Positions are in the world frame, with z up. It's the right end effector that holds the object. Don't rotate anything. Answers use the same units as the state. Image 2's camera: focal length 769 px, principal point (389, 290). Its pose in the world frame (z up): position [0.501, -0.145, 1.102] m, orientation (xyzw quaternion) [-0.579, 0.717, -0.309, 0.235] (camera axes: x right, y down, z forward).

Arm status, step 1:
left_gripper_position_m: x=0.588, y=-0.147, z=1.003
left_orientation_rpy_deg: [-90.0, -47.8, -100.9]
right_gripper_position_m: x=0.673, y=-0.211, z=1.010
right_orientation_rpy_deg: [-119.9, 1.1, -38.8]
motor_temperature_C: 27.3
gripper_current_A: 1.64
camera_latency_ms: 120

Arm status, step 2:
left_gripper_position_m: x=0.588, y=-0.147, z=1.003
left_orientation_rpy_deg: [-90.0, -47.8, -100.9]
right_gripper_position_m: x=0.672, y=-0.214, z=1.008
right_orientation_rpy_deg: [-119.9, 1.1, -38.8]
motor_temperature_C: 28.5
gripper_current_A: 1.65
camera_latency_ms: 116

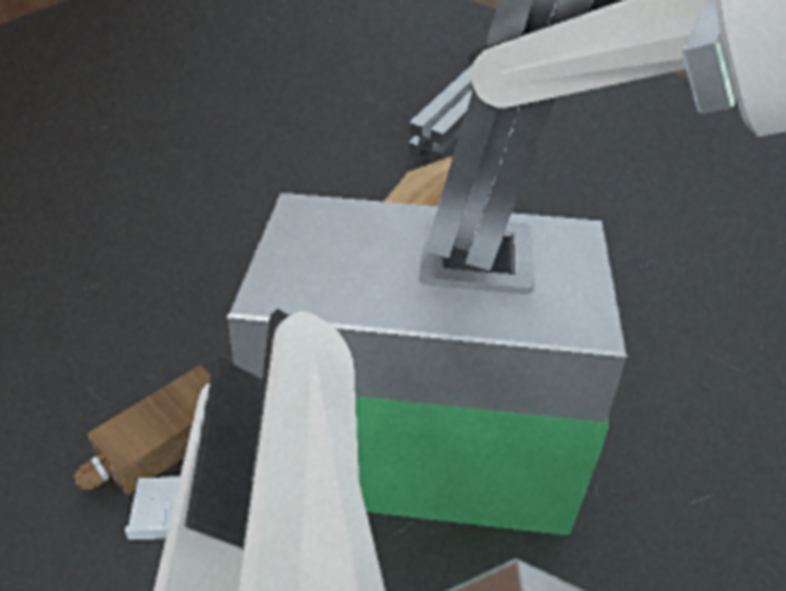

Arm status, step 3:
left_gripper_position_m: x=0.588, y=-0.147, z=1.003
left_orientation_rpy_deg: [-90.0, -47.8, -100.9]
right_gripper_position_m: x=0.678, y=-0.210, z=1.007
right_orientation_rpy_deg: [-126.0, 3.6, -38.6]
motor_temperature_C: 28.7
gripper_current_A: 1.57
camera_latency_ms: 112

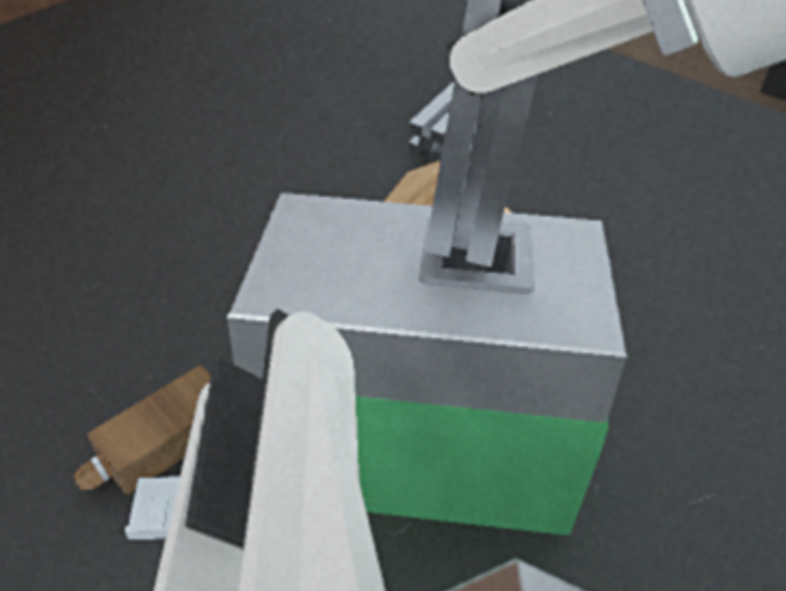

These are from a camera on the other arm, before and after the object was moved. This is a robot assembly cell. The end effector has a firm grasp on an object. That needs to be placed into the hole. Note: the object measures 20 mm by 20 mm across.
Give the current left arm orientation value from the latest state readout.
[-90.0, -47.8, -100.9]
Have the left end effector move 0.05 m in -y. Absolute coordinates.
x=0.588, y=-0.197, z=1.003
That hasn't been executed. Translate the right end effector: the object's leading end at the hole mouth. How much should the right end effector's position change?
x=-0.002, y=-0.005, z=-0.003
